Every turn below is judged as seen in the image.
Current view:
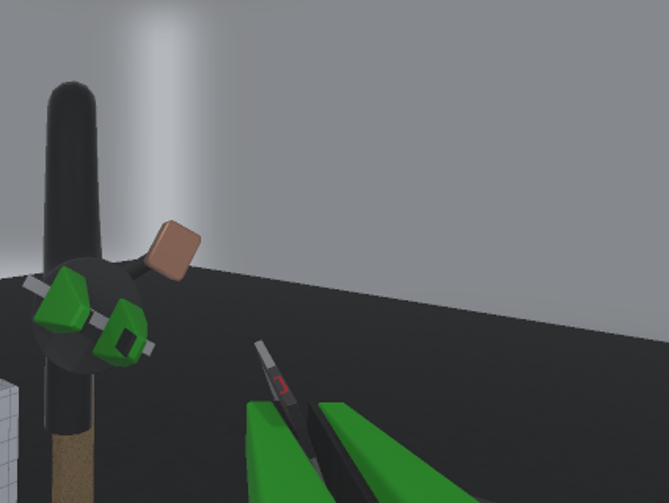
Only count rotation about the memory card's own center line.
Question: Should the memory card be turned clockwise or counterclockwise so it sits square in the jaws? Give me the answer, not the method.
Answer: Clockwise

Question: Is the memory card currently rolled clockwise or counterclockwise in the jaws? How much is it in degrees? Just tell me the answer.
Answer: Counterclockwise, 20°
